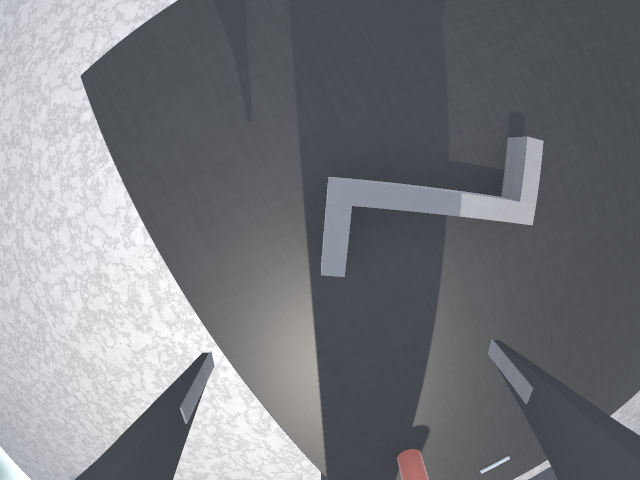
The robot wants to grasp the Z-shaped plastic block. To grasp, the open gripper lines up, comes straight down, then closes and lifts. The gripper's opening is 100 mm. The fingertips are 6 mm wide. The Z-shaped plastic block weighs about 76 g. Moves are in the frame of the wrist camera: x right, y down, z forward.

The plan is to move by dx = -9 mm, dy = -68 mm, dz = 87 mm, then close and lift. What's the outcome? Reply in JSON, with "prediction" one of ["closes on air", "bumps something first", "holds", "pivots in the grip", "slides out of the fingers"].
{"prediction": "bumps something first"}
